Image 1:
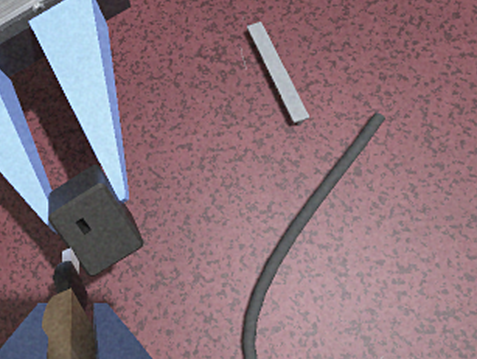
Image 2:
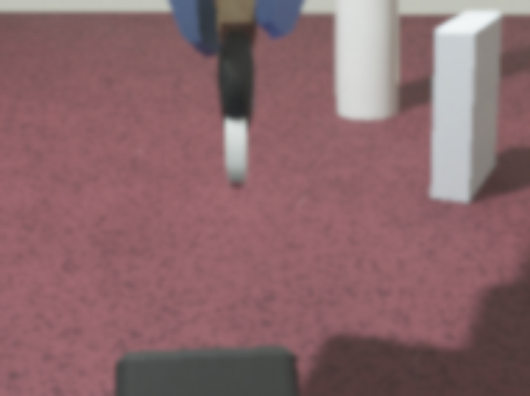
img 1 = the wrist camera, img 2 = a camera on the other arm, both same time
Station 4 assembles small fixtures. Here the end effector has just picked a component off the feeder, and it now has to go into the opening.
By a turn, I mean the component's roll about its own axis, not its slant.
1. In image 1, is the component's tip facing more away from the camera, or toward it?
Away
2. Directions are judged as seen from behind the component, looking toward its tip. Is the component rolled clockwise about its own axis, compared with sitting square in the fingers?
No
